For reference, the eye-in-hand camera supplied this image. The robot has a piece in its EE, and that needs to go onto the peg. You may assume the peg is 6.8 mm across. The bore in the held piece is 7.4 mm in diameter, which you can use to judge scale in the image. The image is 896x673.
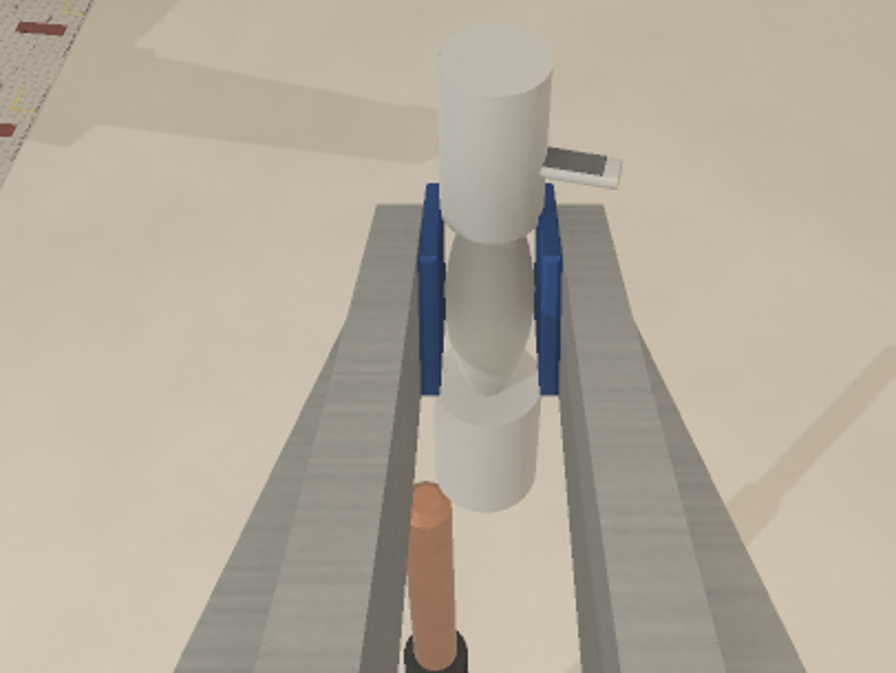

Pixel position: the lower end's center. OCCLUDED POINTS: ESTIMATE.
[485, 469]

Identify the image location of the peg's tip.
[425, 499]

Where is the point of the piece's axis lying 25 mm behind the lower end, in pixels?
[488, 344]

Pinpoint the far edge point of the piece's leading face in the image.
[483, 427]

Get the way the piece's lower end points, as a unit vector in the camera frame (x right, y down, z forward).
[-0.02, 0.70, 0.71]

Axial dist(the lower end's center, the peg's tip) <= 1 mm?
No

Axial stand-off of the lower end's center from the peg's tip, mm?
9.5 mm

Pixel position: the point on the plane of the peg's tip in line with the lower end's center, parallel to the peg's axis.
[485, 506]

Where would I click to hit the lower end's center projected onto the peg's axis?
[422, 463]

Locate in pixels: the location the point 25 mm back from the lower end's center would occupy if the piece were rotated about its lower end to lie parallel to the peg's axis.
[486, 355]

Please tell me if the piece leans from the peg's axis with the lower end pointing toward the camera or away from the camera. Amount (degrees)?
3.6 degrees toward

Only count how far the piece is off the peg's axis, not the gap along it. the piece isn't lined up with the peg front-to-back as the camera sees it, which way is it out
forward, toward the camera

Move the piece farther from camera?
Yes

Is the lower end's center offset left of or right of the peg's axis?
Right
